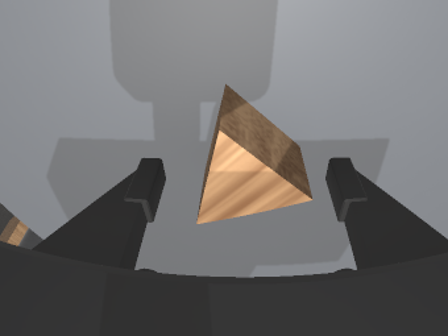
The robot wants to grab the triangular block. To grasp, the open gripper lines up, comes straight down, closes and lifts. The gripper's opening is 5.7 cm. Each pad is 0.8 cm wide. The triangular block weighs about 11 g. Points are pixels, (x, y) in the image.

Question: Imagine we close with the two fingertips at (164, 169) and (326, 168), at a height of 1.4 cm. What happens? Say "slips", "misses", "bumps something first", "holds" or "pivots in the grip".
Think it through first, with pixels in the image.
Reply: Way in: clear.
The fingers overlap it by 1.5 cm from their tips.
Width at the pads: 3.5 cm
Once gripped, the pads press on it about 5° from head-on.
Weight: about 11 g
Center of mass: (243, 160), 0.8 cm horizontally from the middle of where it's gripped
The pads can hold that.
Answer: holds
